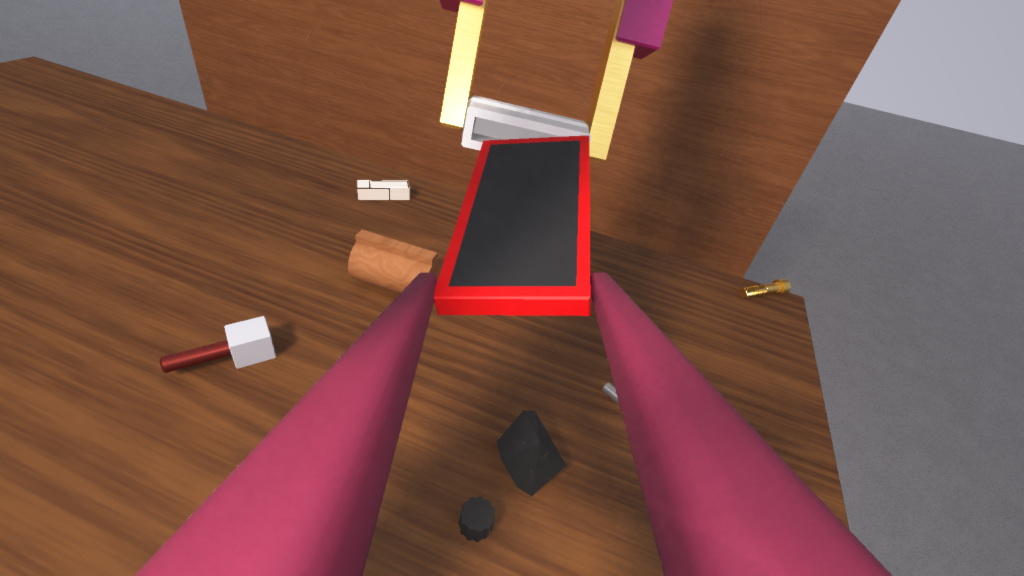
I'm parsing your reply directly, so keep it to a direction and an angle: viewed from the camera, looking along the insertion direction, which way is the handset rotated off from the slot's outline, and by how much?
counterclockwise 18°
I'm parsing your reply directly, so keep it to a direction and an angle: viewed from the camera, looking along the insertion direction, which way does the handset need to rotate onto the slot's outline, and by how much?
clockwise 18°
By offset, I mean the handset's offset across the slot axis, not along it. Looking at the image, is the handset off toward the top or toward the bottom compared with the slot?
It's off toward the bottom of the image.
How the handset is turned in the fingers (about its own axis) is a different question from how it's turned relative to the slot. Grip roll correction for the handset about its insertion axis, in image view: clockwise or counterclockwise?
clockwise
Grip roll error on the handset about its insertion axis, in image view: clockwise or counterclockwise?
counterclockwise
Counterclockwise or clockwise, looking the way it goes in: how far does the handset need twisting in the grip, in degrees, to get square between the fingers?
clockwise, 6 degrees
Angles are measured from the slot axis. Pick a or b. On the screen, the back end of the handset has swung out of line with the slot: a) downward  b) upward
a
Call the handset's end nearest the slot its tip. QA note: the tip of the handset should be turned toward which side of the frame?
Left
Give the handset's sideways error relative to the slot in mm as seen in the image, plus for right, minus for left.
+4.6 mm
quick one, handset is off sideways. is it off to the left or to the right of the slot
to the right
